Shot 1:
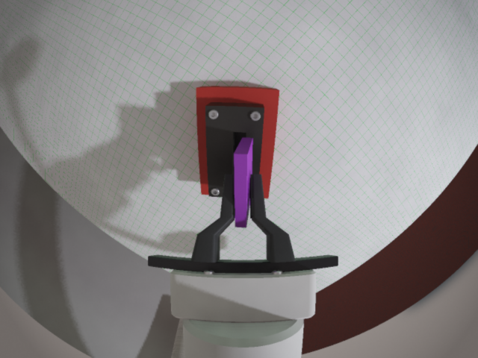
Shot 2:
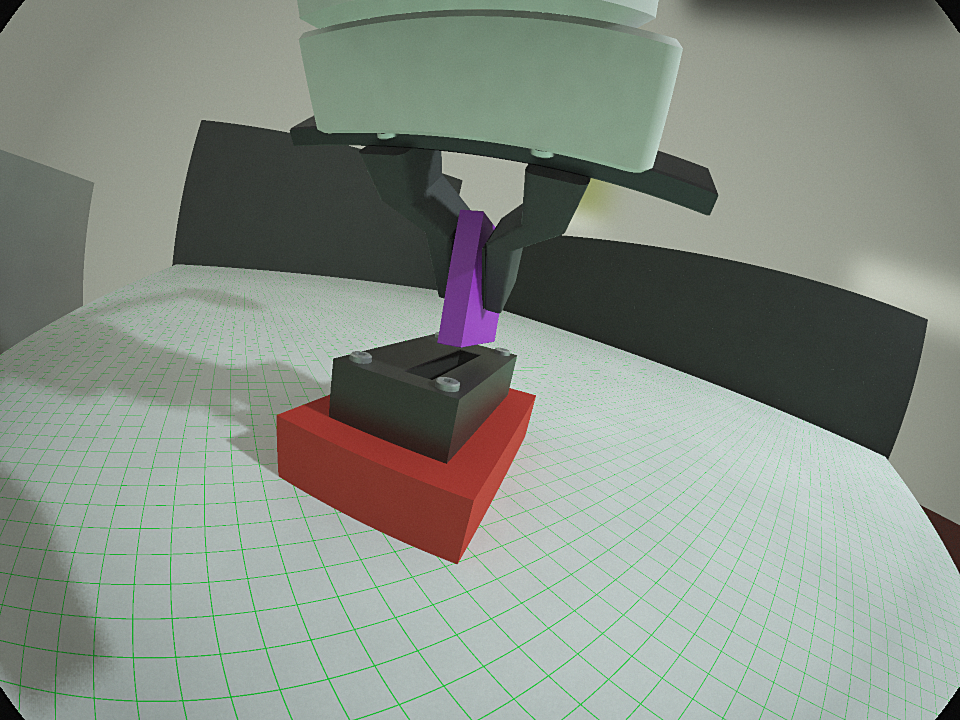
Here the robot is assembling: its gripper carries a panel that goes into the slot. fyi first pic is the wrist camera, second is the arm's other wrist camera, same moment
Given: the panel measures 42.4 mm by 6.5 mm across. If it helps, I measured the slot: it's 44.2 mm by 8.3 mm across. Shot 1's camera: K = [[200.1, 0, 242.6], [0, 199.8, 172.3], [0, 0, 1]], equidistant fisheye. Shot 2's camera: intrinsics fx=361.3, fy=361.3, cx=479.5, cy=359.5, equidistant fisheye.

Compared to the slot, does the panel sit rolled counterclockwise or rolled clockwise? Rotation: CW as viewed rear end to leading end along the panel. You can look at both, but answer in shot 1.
counterclockwise
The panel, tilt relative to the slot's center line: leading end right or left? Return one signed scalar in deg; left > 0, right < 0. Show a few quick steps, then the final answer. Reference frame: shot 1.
Leading end at x=247, y=168
30 mm back along its center line: x=241, y=189
If it were straight, that would be at x=245, y=193
The difference has a component of 4.1 px left
At about 1.89 px/mm, that's 4.1 / 1.89 = 2.2 mm
Its rear end leans asin(2.2 / 30) = 4° that way, so its leading end points right
Answer: -4
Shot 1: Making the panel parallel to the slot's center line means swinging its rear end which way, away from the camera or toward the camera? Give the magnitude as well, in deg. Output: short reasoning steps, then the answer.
If it were straight, the panel would be seen about 26° from end-on
It's seen about 22° from end-on
Its rear end leans 26 - 22 = 4° toward the camera, so its leading end points away from the camera
Answer: away, 4°
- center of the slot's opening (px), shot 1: x=238, y=162
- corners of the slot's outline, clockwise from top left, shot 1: x=233, y=132, x=246, y=132, x=243, y=189, x=232, y=189
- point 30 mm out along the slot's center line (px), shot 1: x=235, y=185
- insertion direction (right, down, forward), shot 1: [0.05, -0.46, 0.89]
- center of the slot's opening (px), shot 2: x=448, y=361
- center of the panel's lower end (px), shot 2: x=470, y=342
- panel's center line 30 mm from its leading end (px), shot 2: x=486, y=248
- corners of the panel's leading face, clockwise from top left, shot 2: x=437, y=343, x=477, y=338, x=494, y=342, x=460, y=347
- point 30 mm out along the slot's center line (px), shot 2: x=466, y=269
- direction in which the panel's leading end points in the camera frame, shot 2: [-0.16, 0.98, 0.12]
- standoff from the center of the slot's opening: 8.0 mm
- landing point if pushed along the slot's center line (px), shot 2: x=465, y=366
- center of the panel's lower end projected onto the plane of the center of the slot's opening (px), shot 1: x=247, y=163
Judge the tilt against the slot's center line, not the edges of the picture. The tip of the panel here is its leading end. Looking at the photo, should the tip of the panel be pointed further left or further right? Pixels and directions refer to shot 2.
It should be pointed further left.
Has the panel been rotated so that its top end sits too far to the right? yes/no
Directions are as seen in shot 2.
no
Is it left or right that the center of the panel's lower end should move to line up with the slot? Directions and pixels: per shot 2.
left
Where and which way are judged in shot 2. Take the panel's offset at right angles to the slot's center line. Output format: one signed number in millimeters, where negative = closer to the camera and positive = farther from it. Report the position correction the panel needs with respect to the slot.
2.2
